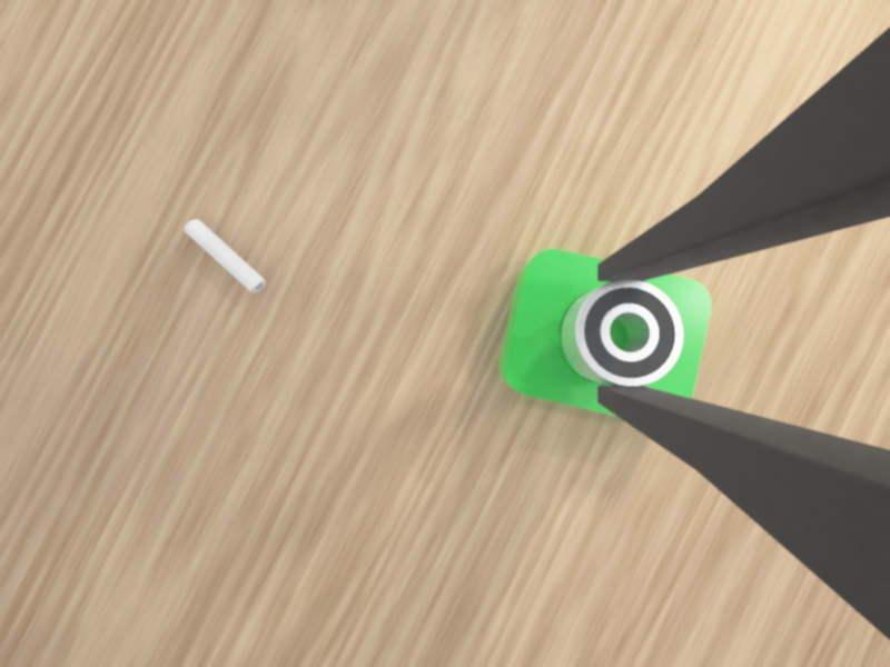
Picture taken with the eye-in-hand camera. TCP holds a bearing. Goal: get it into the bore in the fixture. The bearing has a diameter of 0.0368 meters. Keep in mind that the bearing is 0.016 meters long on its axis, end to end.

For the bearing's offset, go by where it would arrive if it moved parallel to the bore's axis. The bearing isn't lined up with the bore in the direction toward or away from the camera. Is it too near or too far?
Too near
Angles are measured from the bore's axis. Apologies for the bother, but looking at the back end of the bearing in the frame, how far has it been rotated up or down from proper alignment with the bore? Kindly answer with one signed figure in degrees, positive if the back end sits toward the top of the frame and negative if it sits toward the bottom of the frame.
+4°
